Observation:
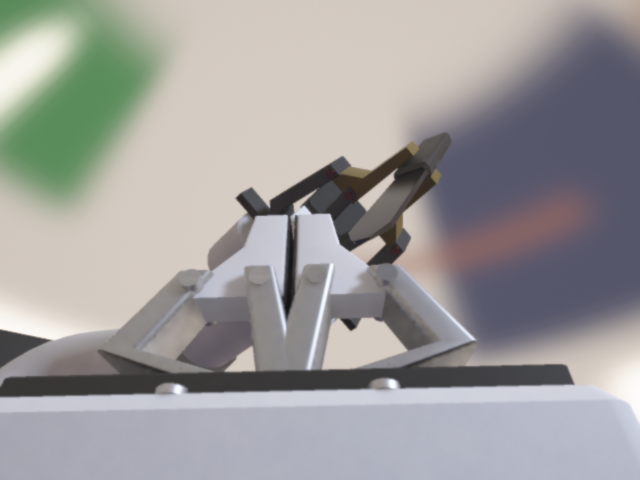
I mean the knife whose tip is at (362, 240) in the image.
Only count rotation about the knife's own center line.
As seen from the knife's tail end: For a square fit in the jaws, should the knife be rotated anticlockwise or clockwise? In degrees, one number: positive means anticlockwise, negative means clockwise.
-19

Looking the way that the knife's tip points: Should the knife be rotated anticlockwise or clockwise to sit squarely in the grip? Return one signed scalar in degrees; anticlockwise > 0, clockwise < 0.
-19

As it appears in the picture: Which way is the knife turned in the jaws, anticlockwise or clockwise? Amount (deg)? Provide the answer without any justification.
Clockwise, 19°
